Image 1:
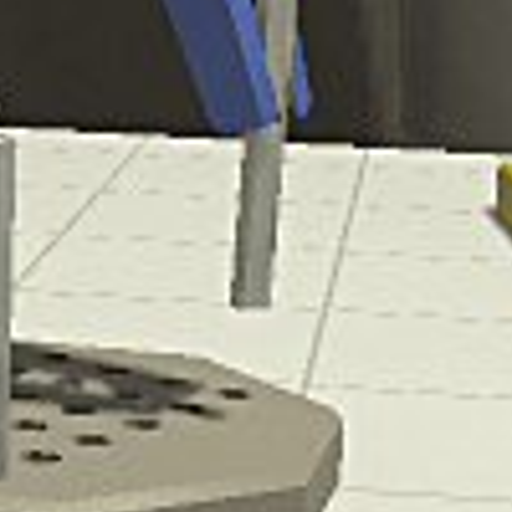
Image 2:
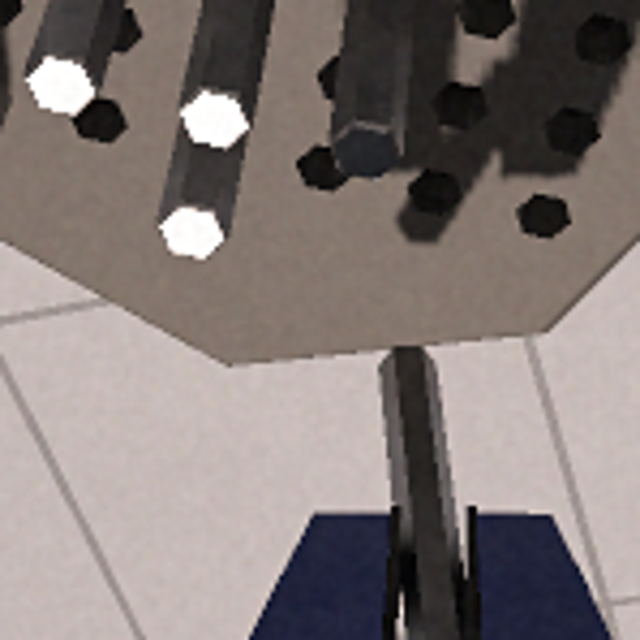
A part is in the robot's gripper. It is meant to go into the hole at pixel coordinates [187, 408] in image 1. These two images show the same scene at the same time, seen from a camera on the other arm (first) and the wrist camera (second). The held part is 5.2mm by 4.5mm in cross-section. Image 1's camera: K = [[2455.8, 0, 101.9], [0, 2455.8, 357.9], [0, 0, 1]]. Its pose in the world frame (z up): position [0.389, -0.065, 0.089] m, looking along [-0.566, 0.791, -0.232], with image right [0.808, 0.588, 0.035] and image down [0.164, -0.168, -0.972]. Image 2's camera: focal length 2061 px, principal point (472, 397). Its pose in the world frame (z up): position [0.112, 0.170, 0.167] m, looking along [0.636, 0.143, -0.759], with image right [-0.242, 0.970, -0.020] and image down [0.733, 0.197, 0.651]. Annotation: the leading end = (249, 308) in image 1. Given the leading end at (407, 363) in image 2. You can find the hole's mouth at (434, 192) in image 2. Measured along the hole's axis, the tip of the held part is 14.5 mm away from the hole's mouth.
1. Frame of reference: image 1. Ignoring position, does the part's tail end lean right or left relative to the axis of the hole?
Right
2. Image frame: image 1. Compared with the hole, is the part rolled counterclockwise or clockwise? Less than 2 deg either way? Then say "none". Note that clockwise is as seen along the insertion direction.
Counterclockwise
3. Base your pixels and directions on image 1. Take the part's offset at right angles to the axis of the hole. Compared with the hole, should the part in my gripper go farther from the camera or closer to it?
It should go farther from the camera.
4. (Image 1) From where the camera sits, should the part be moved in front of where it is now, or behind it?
behind
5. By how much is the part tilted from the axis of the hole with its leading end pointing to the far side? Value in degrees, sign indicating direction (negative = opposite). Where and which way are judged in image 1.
-7
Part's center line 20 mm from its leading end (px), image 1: (263, 149)
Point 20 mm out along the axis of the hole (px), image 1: (194, 255)
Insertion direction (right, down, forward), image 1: [-0.03, 0.97, 0.23]
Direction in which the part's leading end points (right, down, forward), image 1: [-0.08, 0.99, 0.12]
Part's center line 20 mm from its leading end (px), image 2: (425, 517)
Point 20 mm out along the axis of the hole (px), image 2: (426, 329)
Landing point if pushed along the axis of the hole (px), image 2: (413, 265)
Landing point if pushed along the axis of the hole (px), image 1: (244, 420)
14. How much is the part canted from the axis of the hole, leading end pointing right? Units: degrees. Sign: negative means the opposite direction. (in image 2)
-7
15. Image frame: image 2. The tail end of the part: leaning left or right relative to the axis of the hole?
Right
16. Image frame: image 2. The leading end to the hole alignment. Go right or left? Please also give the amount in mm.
1.5 mm right
